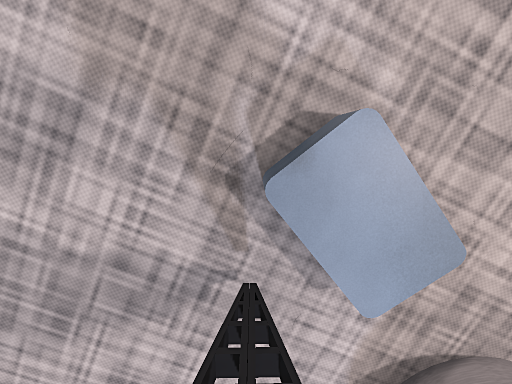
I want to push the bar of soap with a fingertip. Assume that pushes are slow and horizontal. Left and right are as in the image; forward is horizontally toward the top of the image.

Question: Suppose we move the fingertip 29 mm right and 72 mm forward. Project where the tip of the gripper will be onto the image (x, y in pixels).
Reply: (309, 152)

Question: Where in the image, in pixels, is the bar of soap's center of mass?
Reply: (356, 215)

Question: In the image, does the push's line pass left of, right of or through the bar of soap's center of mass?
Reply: Left of it

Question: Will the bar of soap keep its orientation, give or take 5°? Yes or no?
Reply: No
